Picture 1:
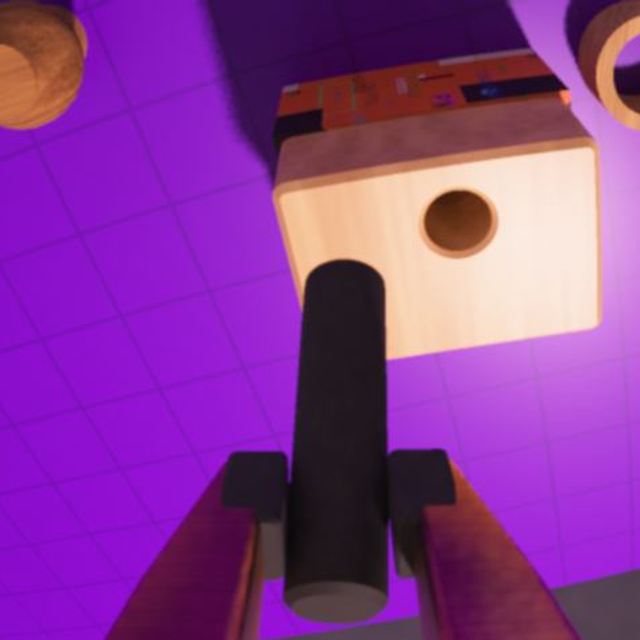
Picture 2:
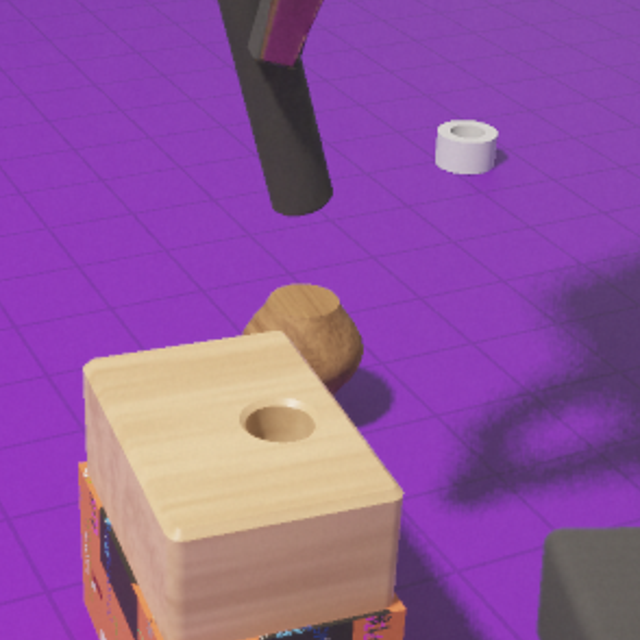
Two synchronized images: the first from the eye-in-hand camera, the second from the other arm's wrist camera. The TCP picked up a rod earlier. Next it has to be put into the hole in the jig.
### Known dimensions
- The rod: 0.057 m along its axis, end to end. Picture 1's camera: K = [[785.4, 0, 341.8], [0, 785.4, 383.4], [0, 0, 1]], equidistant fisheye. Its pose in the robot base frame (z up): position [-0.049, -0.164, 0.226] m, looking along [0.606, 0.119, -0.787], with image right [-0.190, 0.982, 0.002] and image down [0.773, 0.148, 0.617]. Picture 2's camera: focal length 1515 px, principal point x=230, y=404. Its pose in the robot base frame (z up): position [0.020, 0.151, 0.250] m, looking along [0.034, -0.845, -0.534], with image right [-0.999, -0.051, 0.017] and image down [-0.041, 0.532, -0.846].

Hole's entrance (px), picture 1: x=458, y=223
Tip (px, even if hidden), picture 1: x=345, y=282
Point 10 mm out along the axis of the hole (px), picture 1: x=465, y=245
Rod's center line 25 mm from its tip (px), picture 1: x=341, y=404
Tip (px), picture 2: x=303, y=203
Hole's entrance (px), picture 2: x=280, y=419
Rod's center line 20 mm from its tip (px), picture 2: x=282, y=119
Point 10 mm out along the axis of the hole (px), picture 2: x=281, y=380
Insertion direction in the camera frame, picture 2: [-0.02, 0.85, 0.53]
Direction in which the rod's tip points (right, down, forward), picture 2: [0.25, 0.81, 0.53]
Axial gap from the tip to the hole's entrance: 39.0 mm
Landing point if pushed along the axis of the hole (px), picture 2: x=296, y=359
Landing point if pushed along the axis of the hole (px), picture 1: x=344, y=188
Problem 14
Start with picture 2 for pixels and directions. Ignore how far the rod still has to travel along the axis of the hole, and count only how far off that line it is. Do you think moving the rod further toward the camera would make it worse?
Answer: No
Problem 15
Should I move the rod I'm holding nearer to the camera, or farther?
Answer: I should move it nearer.
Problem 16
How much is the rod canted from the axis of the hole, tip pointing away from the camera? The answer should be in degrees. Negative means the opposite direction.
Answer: 1.5
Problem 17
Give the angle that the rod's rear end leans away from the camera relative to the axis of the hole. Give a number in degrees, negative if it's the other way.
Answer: -1.5
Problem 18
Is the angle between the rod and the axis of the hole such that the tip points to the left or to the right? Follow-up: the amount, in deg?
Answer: 15.3° right
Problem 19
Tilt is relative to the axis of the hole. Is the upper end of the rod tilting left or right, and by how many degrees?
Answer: Left, 15.3 degrees
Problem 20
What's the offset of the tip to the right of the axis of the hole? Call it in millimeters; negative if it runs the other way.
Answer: 3.0
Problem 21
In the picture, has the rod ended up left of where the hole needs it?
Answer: No
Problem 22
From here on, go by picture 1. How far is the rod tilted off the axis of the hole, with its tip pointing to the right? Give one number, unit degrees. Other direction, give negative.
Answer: 4.2
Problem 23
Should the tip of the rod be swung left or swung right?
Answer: It should be swung left.
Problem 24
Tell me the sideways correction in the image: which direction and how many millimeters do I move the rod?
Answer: Right, 23.1 mm
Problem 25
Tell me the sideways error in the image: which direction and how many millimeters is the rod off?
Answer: Left, 23.1 mm
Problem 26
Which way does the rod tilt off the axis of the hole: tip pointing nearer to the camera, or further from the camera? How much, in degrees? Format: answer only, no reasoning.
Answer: 14.8° nearer
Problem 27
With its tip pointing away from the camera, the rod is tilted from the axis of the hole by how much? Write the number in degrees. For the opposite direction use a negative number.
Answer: -14.8
